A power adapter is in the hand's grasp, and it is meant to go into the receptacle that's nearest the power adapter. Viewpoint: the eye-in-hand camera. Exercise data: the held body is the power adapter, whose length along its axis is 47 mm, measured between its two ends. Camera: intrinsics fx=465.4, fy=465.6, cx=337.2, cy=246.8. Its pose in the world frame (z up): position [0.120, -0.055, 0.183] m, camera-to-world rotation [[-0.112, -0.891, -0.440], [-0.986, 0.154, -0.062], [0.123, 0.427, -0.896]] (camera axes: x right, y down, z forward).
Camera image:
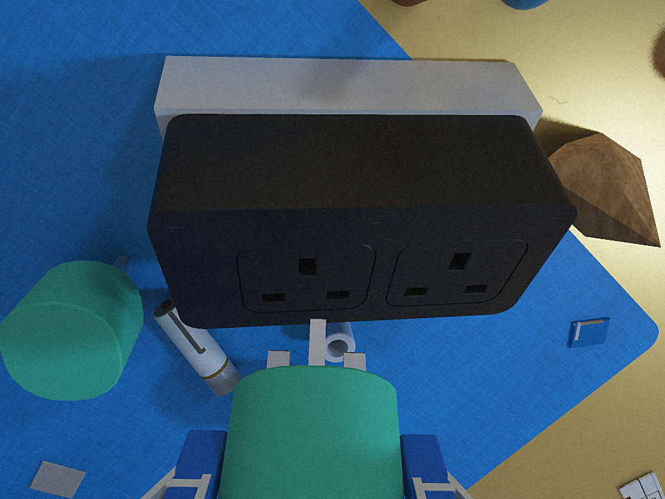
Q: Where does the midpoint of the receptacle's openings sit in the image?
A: (306, 281)
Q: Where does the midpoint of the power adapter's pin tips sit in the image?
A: (317, 338)
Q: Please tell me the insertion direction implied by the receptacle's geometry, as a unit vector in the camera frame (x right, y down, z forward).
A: [-0.10, -0.78, 0.61]
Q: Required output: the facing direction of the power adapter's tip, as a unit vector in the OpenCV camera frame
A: [0.00, -0.78, 0.63]
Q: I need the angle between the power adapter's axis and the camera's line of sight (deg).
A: 62.4
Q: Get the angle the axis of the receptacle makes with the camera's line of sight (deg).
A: 55.9
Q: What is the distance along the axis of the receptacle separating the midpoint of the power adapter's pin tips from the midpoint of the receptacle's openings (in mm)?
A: 24.8
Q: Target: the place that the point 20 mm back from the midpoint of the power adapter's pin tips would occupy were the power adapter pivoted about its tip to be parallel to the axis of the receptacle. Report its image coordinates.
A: (323, 409)
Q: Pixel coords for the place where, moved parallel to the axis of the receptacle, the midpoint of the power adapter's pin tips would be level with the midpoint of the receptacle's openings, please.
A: (311, 266)
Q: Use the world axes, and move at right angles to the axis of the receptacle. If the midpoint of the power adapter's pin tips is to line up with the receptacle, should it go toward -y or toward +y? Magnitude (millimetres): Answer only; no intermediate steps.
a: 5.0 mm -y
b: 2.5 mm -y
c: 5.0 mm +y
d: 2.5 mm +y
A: d
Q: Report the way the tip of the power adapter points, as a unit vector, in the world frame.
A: [0.42, -0.16, -0.89]
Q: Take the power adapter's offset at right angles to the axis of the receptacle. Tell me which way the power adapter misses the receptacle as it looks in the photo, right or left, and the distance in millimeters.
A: Right, 2.1 millimeters
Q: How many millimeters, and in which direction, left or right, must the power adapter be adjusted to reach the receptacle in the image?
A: 2.1 mm, left
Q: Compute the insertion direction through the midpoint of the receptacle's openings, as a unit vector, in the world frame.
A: [0.44, -0.06, -0.90]
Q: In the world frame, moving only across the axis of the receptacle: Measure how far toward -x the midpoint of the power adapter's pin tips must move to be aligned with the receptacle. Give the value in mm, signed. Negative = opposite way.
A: +6.9
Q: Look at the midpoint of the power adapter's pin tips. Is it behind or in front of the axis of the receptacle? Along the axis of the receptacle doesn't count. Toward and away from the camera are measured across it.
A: In front
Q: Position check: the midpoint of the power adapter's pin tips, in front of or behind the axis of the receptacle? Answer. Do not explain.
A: In front
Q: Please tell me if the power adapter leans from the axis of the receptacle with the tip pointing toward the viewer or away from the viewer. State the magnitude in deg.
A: 0.5 degrees away
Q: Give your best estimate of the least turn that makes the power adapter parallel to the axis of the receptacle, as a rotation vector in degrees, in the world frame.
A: [5, -1, 3]
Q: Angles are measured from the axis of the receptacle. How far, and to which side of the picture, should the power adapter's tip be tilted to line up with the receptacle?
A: 5.9° to the left
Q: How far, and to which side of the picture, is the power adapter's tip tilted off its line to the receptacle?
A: 5.9° to the right
